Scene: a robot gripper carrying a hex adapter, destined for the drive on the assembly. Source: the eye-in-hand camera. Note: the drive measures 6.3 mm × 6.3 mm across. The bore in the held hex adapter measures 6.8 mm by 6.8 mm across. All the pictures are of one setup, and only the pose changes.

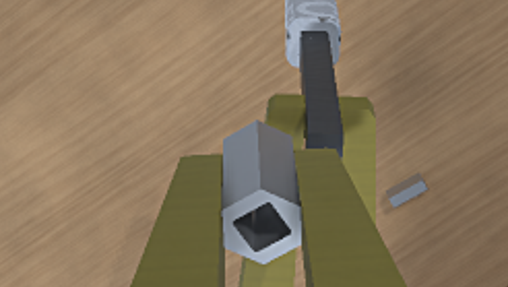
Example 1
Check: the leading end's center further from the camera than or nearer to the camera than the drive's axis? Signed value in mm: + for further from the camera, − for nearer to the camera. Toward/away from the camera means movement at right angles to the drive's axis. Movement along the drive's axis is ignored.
-1.1

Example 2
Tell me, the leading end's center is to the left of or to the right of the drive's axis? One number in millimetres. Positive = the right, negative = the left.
-11.5

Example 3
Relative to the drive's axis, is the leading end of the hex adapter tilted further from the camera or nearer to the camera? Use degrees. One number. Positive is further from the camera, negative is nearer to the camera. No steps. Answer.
0

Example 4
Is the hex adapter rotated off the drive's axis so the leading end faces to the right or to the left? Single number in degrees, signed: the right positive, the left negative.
-2

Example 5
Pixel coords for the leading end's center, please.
(258, 154)

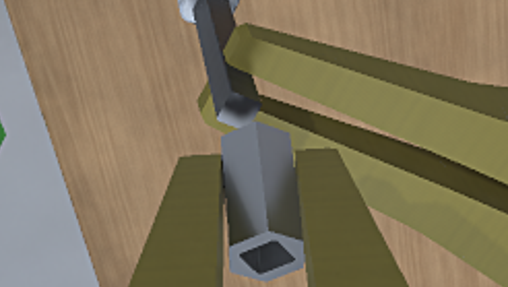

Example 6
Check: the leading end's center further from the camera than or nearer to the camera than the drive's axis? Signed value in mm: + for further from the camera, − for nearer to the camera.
0.7

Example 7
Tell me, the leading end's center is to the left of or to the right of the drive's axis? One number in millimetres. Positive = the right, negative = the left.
1.0

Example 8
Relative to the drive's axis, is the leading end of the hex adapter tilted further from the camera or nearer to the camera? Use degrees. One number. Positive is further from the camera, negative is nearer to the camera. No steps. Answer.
-15

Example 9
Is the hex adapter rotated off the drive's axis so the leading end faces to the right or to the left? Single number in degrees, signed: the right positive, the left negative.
7

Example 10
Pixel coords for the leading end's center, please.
(254, 147)

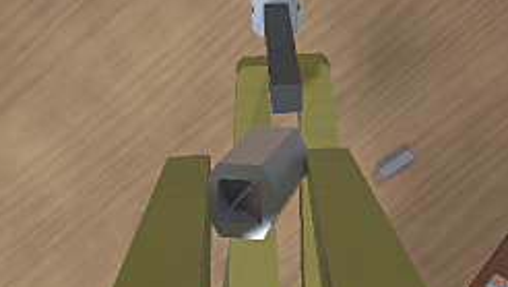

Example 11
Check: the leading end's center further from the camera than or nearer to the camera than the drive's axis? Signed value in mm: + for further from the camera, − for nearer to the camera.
-3.1

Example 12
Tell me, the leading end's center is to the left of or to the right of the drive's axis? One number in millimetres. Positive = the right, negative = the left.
-3.0

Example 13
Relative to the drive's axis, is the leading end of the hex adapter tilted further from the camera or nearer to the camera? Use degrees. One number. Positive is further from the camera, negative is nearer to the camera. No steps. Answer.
14

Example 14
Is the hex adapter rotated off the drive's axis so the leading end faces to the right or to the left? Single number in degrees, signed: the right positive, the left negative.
15

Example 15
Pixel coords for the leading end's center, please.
(277, 159)

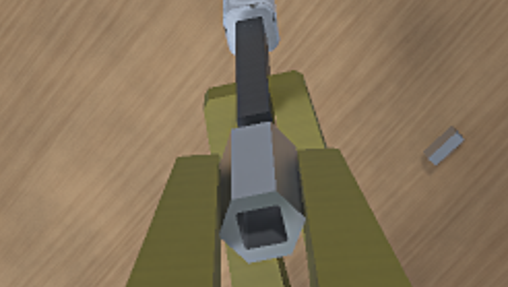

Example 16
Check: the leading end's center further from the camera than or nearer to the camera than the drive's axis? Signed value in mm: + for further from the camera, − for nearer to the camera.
-0.1

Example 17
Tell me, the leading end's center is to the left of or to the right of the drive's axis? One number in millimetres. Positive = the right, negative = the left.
0.0

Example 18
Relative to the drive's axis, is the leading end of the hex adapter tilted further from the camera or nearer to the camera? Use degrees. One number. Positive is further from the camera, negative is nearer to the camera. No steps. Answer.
0

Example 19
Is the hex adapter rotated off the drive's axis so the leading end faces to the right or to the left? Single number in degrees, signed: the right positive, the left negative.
0

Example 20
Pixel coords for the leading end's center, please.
(258, 154)

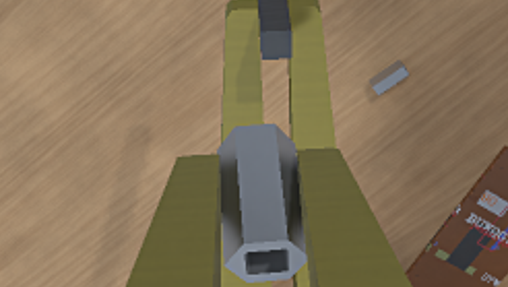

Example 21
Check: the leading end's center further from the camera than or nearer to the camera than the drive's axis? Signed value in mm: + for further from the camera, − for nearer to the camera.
1.0

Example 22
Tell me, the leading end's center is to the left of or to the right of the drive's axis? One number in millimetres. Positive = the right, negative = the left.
-5.2

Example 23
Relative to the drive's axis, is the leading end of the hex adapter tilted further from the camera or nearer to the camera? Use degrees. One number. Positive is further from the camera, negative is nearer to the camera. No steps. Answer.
-17

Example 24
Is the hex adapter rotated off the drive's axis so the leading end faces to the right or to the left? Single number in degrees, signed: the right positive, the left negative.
-1

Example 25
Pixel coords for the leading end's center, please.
(255, 145)

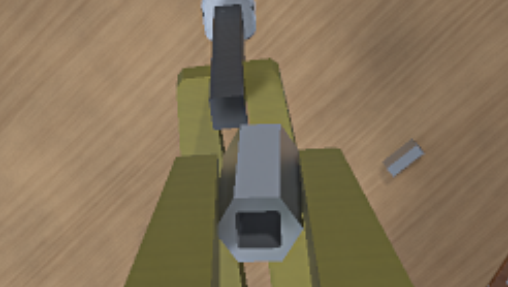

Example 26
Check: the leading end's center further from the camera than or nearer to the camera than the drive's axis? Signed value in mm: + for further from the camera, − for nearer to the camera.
2.3

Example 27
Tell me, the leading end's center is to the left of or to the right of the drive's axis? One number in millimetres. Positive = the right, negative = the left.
5.7

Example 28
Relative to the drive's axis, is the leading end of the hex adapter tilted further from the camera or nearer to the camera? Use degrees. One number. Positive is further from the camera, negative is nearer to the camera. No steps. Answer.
-1

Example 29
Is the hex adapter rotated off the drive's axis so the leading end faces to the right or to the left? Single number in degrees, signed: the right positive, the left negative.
3

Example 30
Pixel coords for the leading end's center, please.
(262, 153)

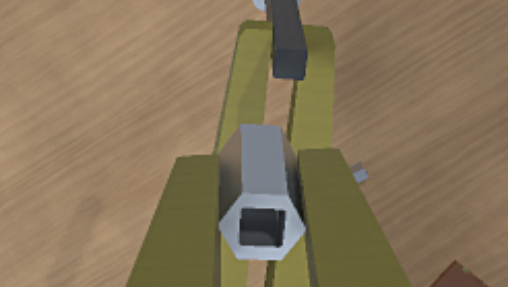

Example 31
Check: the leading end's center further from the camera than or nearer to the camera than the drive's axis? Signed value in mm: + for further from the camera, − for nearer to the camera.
4.4

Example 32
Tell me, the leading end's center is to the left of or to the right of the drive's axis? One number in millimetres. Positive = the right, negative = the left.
-7.7

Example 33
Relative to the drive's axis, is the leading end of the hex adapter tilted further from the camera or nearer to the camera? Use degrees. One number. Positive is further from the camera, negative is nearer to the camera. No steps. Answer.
-1

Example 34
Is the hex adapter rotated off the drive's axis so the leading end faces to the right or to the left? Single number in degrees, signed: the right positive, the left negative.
0

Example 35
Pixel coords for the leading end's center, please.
(258, 154)

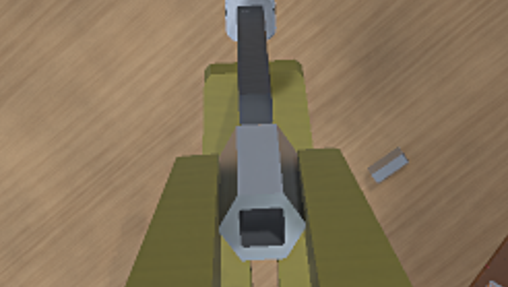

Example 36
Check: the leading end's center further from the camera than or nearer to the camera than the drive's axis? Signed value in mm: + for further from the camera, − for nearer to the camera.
0.0

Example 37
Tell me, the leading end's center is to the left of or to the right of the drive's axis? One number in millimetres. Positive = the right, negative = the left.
0.0

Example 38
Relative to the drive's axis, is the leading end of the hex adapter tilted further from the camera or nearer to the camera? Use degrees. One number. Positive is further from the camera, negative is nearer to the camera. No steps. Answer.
0

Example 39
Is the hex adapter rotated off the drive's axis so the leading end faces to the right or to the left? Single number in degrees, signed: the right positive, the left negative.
0

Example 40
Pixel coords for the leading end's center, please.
(258, 154)
